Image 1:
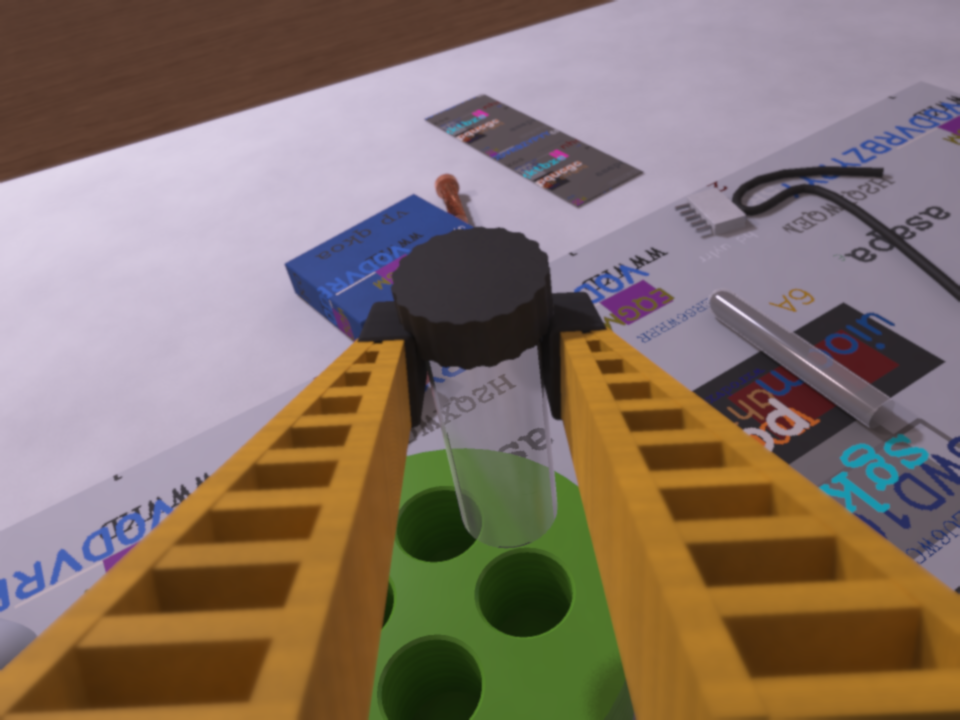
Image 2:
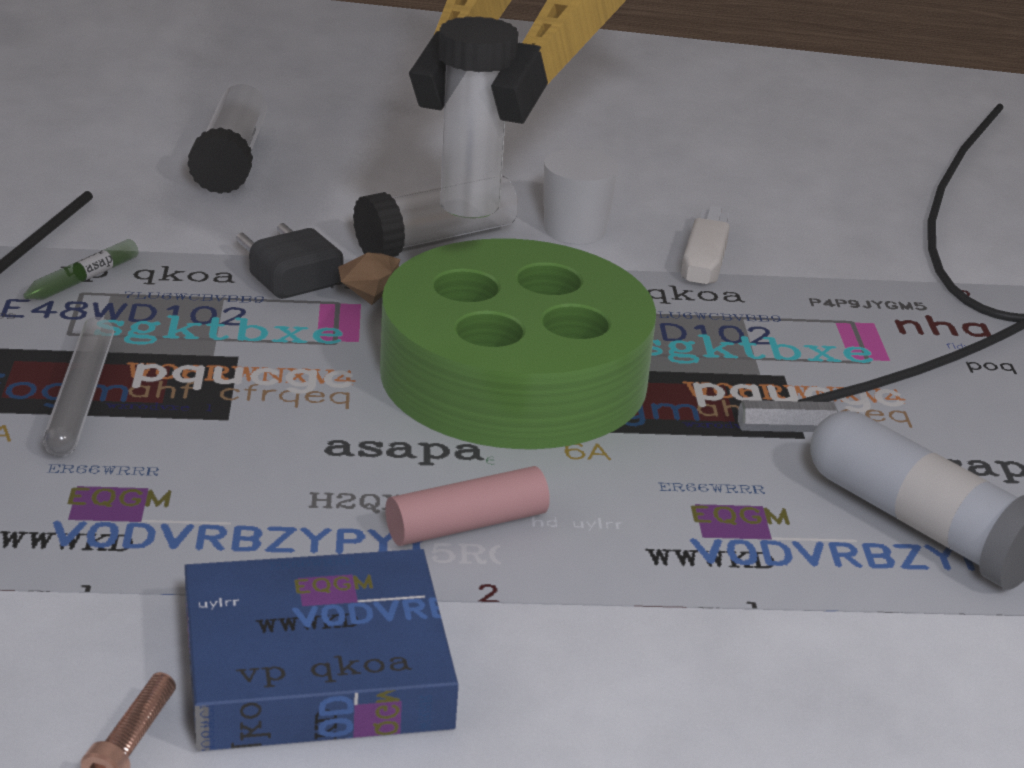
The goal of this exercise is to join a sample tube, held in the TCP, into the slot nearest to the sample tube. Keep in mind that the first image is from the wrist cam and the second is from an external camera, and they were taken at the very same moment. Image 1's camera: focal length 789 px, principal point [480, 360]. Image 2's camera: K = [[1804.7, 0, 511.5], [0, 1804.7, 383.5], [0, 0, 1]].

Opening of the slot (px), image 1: [524, 591]
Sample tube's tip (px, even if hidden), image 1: [509, 509]
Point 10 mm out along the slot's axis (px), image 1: [520, 569]
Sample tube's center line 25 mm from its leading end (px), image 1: [497, 436]
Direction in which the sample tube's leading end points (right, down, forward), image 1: [0.13, 0.73, 0.67]
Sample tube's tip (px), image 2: [470, 206]
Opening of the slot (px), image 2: [466, 285]
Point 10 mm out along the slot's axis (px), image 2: [467, 261]
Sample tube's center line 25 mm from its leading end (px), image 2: [473, 143]
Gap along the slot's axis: 33.2 mm
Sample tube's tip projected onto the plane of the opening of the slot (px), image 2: [465, 286]
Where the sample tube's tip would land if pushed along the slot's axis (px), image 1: [524, 587]
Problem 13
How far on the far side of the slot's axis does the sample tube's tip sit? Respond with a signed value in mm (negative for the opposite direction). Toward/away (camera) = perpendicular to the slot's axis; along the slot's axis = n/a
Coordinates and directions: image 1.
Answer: 1.0
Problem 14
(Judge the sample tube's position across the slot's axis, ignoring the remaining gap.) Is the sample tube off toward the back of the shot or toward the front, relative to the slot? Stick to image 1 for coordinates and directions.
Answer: Toward the back
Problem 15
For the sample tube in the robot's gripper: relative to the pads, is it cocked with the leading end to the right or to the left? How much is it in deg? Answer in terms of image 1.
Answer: 5° right
